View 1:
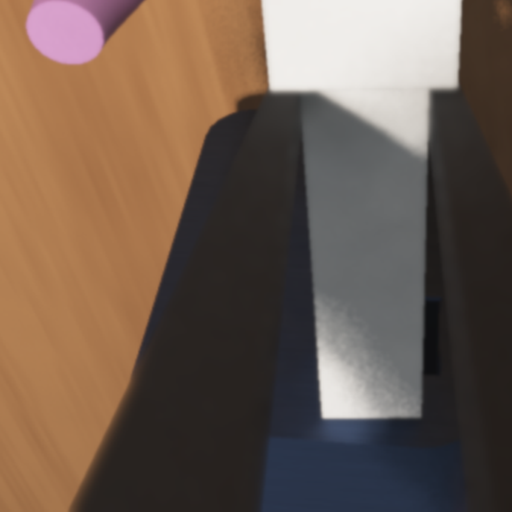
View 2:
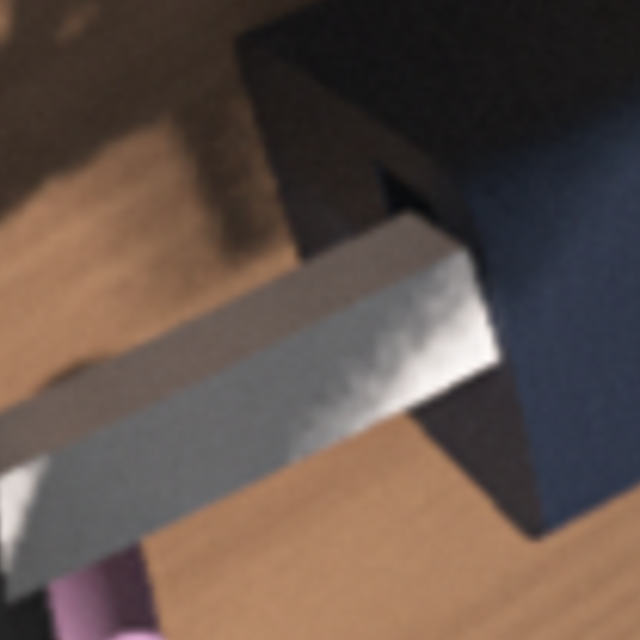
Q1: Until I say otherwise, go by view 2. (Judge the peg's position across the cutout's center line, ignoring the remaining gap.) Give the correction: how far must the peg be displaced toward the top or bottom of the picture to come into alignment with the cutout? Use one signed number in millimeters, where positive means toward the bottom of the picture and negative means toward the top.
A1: -7.8 mm
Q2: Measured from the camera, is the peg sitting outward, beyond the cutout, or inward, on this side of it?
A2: Inward
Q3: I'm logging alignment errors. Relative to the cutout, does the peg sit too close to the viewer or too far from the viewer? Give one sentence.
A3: It sits too close to the viewer.
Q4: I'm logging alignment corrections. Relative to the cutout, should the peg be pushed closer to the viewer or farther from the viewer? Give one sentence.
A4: It should be pushed farther from the viewer.
